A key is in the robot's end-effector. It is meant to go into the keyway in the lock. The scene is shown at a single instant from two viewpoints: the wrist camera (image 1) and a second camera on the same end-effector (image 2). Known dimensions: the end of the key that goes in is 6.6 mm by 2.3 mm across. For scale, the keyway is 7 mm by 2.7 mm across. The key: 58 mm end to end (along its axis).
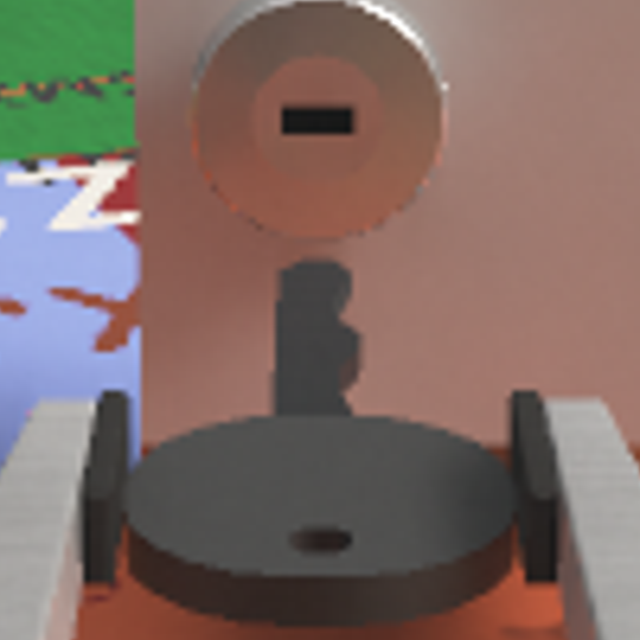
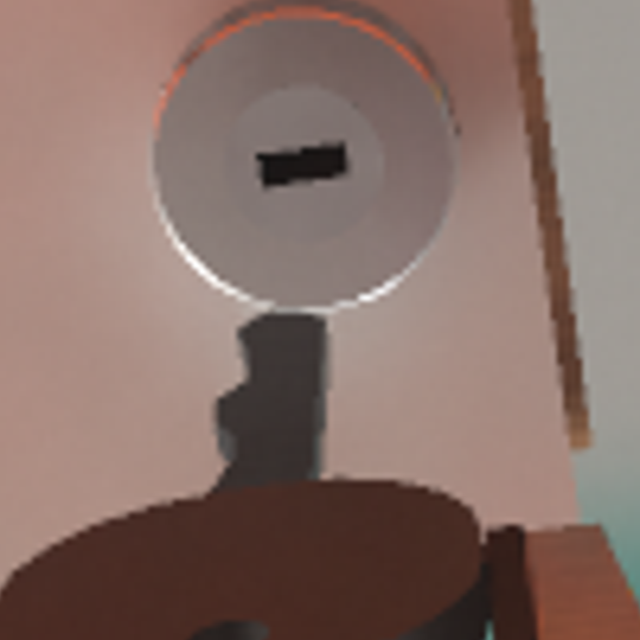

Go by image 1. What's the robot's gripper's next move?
It's lined up and straight, so slide it straight in.
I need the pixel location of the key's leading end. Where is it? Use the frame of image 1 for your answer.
[319, 271]
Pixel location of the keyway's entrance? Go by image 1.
[318, 119]
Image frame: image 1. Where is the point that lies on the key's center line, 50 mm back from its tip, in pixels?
[319, 544]
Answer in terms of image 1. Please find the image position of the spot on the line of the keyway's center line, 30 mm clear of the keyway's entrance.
[318, 221]
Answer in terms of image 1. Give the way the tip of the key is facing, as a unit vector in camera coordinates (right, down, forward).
[0.00, -0.24, 0.97]
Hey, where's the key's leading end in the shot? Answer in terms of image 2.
[279, 327]
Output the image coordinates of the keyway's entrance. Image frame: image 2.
[303, 165]
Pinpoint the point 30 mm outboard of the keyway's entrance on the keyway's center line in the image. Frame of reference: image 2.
[288, 274]
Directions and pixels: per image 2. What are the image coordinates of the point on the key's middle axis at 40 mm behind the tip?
[246, 564]
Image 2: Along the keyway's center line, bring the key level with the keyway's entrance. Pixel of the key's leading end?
[302, 164]
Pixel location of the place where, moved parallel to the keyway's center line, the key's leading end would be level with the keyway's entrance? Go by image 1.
[318, 120]
